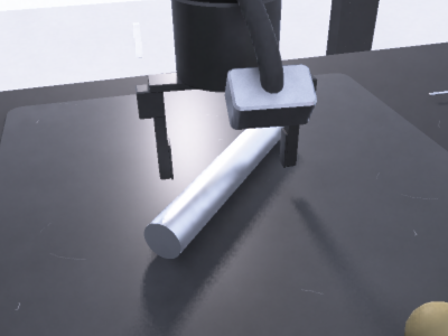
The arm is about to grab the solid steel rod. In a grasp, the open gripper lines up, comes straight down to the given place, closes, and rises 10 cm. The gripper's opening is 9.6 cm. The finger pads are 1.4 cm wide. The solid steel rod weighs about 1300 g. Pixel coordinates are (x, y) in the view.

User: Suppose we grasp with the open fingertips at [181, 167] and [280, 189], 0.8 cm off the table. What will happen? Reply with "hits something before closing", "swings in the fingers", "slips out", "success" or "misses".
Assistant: success
